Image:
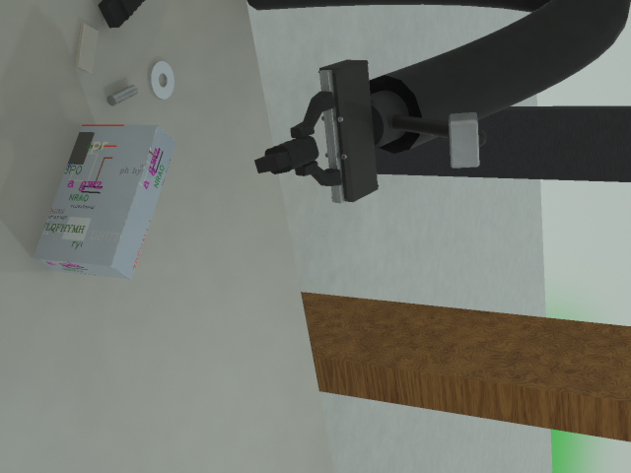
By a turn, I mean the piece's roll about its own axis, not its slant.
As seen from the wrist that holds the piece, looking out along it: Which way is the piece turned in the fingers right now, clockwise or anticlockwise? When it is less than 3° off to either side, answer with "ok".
clockwise
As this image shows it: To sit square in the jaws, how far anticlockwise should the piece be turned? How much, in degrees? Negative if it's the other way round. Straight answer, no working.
-13
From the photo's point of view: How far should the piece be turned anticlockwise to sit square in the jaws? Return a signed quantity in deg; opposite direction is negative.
-13
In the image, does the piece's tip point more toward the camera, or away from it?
toward
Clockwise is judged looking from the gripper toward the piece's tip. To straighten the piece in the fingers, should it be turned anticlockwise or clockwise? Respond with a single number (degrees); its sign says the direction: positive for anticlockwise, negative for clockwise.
+13
